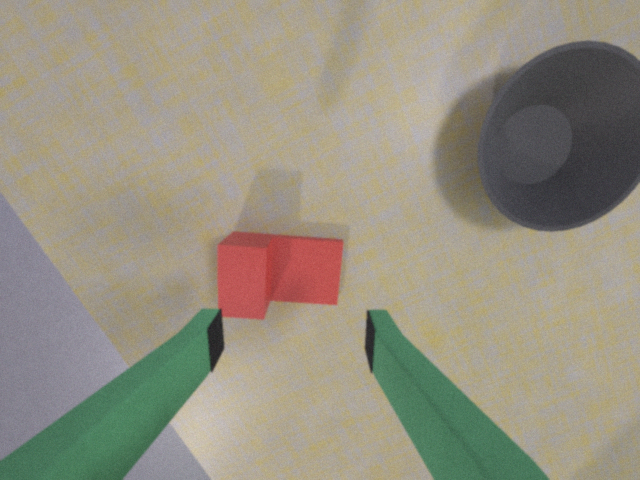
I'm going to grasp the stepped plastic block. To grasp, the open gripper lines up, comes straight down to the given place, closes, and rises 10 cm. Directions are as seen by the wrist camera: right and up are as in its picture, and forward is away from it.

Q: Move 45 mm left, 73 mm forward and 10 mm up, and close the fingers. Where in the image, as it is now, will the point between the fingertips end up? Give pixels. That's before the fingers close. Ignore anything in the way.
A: [240, 285]

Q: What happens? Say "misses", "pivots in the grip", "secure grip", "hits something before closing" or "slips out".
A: secure grip

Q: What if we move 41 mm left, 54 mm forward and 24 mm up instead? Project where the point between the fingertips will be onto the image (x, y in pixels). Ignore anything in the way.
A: [239, 267]

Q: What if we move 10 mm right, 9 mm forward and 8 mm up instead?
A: [316, 307]

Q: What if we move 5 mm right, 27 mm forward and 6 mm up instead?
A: [307, 304]

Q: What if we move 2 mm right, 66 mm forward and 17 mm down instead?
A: [304, 325]

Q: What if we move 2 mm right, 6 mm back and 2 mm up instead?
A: [296, 329]

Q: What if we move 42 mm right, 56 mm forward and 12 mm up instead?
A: [364, 286]

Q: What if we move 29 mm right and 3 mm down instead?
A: [355, 335]

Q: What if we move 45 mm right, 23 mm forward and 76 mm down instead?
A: [379, 454]
